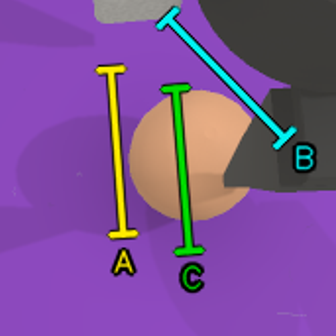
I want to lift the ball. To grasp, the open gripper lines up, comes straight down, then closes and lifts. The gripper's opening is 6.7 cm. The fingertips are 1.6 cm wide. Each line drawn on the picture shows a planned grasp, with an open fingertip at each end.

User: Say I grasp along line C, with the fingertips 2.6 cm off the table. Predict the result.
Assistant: It's held firmly, and lifts cleanly.
